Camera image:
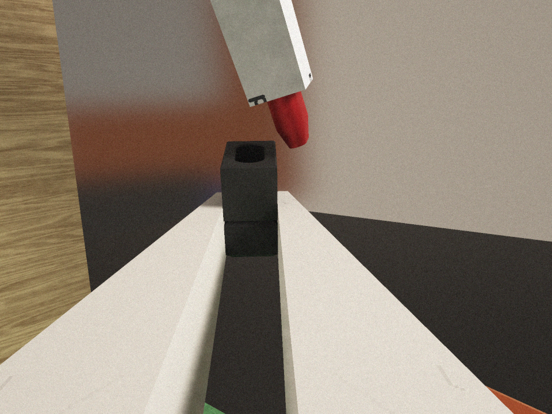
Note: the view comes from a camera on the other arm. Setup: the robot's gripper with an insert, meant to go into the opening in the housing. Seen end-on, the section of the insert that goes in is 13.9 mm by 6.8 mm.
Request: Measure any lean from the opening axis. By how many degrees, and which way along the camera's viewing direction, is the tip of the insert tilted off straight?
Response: 5° toward the camera
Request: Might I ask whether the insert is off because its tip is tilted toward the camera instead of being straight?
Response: Yes
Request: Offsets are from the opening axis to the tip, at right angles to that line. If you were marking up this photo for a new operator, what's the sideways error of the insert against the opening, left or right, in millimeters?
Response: Right, 12 mm
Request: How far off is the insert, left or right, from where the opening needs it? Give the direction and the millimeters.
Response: 12 mm right
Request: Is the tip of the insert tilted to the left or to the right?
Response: The tip is tilted to the right.
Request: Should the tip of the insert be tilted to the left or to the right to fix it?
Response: The tip should be tilted to the left.
